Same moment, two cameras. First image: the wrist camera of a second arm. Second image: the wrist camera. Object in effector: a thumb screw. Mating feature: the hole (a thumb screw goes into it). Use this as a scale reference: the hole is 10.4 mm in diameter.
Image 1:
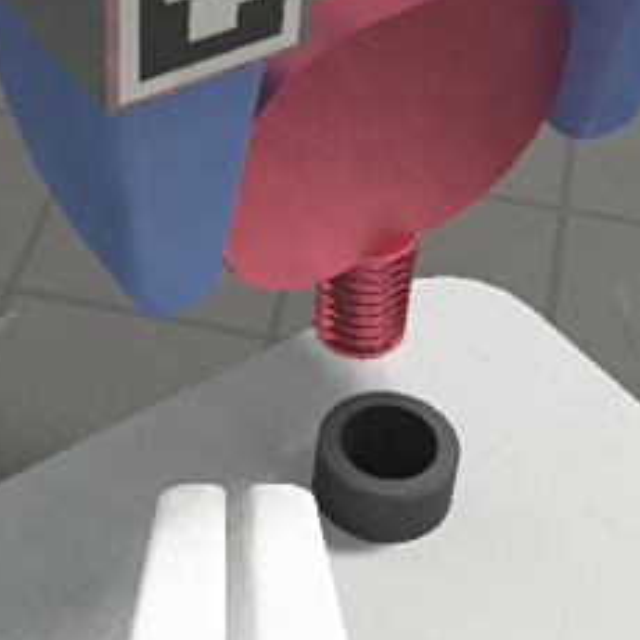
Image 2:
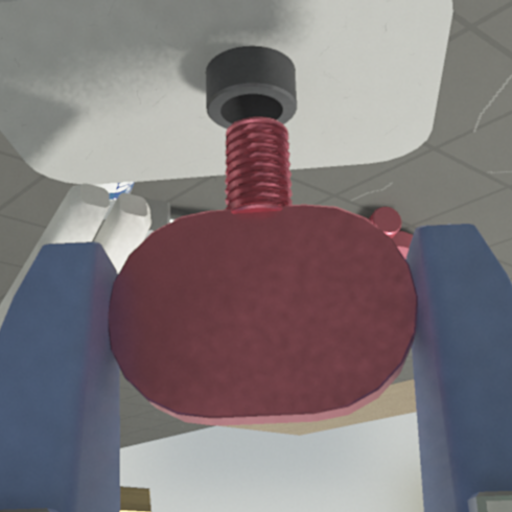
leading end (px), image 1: (358, 327)
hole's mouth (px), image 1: (389, 441)
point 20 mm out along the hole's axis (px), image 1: (409, 306)
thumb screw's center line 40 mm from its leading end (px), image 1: (394, 20)
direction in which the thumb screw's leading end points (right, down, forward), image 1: [-0.04, 0.76, 0.65]
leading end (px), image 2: (256, 132)
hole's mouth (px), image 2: (251, 111)
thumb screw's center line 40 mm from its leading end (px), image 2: (263, 392)
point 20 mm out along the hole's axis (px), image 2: (255, 221)
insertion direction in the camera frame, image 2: [-0.03, -0.94, 0.34]
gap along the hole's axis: 9.0 mm
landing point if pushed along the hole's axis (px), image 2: (255, 81)
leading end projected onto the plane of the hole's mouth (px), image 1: (350, 386)
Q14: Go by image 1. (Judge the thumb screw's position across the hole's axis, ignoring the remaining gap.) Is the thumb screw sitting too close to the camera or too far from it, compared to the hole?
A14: Too far
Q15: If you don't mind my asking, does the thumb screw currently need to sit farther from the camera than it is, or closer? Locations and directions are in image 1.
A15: closer
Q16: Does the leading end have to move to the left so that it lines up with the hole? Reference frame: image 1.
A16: no
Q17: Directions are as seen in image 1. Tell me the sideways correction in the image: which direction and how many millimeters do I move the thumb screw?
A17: Right, 4.8 mm
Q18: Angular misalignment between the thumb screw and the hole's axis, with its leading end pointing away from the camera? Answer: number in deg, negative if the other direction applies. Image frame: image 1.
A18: 0
